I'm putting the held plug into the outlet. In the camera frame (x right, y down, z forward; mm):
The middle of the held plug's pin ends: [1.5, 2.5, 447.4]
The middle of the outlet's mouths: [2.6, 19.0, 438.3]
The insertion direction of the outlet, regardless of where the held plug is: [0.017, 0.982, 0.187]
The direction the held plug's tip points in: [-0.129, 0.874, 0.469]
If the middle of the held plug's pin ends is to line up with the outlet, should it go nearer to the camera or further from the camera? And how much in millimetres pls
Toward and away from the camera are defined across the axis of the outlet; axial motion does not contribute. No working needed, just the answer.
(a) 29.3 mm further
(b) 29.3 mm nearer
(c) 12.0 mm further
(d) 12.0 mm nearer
d
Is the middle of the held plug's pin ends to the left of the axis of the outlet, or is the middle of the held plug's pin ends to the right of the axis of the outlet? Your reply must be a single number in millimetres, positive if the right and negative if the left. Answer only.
-0.9
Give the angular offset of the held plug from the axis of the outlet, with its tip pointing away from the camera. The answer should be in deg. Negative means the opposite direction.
17
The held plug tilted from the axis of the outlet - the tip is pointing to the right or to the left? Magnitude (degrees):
Left, 8 degrees
